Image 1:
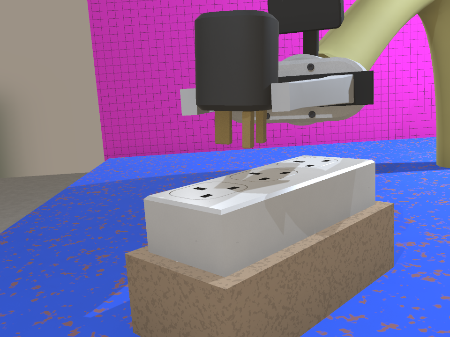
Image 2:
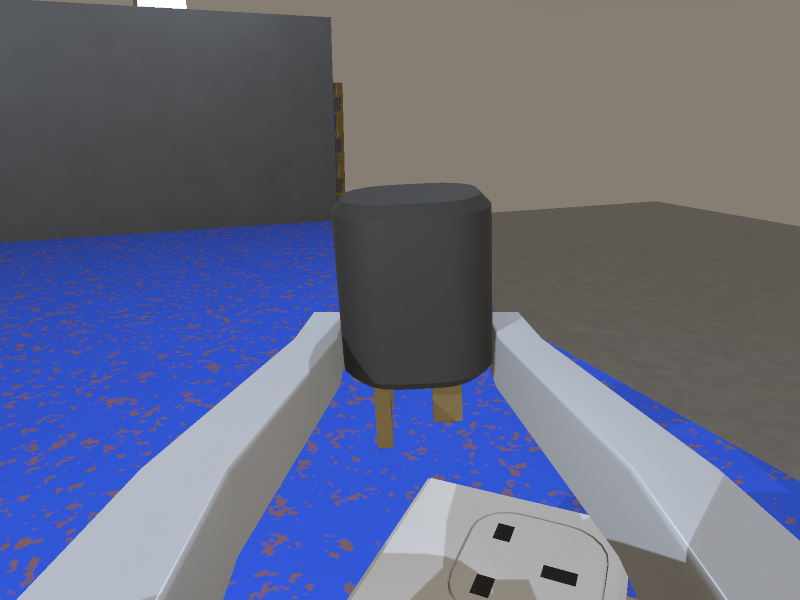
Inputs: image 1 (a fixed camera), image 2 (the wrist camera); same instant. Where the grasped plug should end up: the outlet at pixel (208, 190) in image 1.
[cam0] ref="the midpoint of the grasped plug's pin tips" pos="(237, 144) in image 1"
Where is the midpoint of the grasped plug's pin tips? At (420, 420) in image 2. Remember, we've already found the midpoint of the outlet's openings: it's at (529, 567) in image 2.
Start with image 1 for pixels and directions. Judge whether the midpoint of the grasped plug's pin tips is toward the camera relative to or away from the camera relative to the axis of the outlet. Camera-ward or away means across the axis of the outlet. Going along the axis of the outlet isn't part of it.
Toward

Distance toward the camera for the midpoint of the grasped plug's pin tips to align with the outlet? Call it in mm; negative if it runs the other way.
-31

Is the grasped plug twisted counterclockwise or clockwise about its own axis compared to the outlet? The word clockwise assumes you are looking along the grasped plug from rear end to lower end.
Counterclockwise

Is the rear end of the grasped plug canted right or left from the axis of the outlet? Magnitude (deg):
3 degrees right

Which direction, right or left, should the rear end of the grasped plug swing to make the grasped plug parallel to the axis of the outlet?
Left

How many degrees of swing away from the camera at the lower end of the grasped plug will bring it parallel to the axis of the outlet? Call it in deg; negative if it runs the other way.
0
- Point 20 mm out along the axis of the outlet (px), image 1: (206, 156)
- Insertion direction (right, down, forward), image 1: [0.06, 0.98, 0.17]
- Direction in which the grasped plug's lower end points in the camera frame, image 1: [0.01, 0.98, 0.17]
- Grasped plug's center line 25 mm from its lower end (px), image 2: (416, 337)
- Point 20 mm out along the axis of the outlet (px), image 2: (534, 500)
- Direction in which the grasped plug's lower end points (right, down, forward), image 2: [0.05, 0.95, 0.31]
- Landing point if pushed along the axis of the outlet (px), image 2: (419, 512)
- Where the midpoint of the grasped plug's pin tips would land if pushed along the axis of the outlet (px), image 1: (240, 201)

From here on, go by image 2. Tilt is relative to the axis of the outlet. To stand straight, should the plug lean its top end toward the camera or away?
away

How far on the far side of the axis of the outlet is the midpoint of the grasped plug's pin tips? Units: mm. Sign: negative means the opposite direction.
+19

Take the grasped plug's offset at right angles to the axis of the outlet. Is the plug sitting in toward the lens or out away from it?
out
